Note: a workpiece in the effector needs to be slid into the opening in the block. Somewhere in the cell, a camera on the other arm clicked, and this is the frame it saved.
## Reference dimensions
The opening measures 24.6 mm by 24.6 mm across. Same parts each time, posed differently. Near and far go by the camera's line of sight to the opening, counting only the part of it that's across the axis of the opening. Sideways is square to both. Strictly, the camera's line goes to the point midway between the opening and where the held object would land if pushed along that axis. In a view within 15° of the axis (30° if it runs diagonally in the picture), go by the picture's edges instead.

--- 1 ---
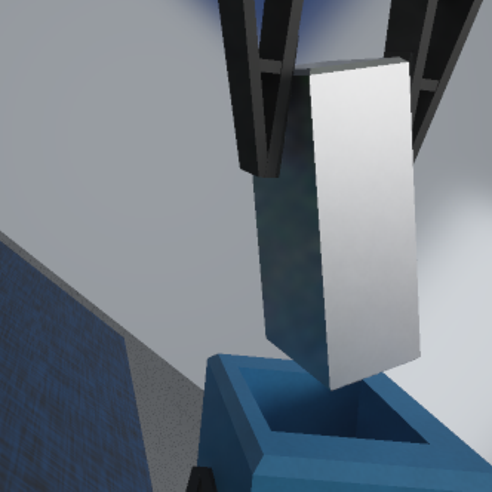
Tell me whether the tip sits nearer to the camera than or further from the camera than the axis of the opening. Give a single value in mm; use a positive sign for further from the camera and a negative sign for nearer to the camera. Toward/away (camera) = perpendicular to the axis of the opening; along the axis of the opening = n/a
1.0

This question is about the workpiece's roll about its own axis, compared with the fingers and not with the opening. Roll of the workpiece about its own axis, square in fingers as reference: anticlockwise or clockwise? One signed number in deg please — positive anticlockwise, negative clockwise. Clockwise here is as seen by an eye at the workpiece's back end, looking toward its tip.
1

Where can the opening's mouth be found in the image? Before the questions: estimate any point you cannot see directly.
[322, 400]

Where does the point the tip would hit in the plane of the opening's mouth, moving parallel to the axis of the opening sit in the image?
[334, 401]

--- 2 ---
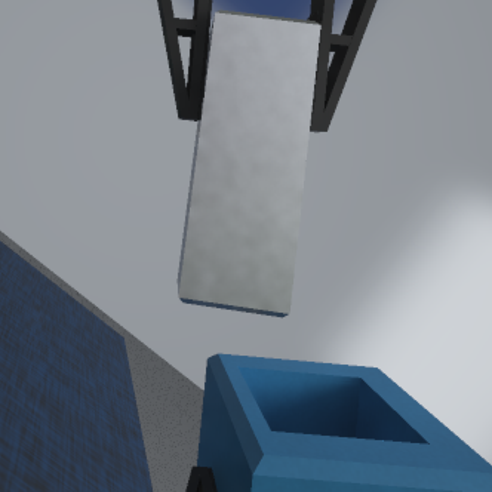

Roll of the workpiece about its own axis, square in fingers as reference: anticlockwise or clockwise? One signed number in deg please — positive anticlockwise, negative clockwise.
-5

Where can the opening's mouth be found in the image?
[322, 400]

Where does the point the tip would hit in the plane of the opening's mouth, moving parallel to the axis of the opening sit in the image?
[219, 385]

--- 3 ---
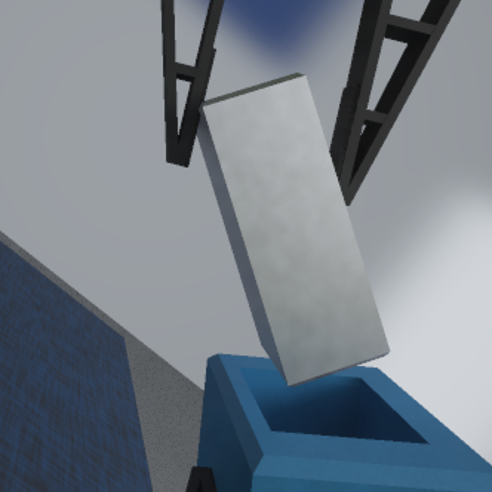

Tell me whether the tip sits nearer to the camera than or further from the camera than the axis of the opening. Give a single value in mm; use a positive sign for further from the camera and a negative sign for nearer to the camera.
4.7

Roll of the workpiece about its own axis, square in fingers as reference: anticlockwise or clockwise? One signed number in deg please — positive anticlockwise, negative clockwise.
0

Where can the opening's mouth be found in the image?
[322, 400]

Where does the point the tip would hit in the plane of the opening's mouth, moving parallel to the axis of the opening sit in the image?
[318, 389]

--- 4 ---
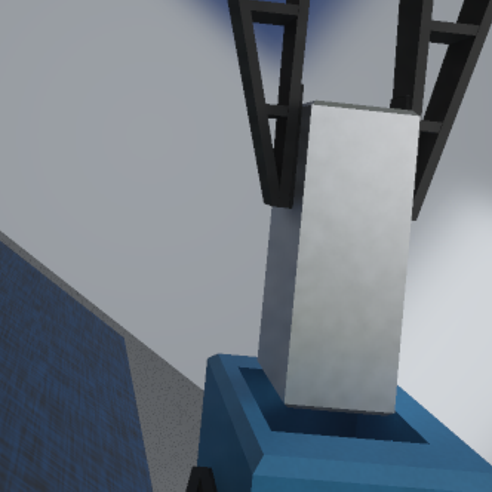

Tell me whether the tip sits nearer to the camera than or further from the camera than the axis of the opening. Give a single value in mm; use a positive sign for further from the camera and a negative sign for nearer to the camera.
1.8

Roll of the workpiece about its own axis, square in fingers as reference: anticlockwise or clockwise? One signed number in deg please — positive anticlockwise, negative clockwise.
0

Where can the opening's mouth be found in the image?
[322, 400]

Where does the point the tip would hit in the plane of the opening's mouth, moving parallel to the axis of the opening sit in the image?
[318, 395]

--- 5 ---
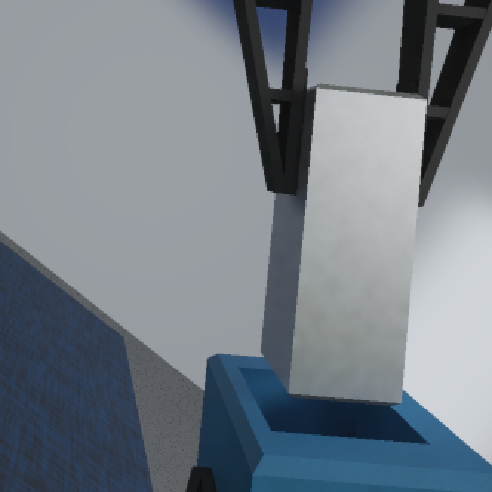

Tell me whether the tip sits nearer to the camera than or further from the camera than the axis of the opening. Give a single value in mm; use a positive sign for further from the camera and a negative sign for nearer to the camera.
0.0

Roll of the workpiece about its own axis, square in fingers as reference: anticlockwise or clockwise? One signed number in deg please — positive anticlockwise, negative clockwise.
0

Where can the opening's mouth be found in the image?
[322, 400]

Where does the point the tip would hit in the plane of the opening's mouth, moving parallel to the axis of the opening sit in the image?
[322, 400]

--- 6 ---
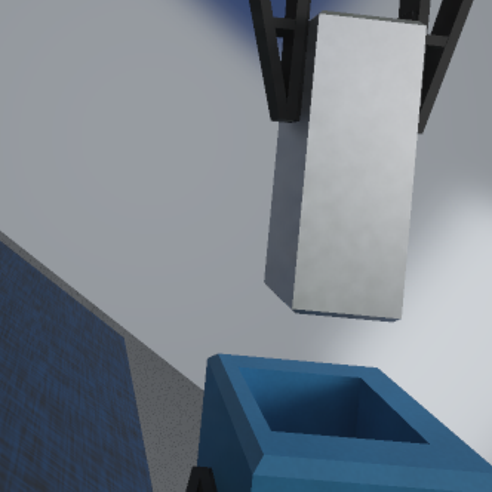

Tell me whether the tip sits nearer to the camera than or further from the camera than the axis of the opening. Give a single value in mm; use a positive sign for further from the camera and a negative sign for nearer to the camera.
1.9

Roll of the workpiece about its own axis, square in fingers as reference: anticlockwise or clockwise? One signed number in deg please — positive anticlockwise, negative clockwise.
0

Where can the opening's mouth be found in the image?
[322, 400]

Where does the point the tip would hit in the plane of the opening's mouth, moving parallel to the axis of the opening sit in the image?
[317, 395]
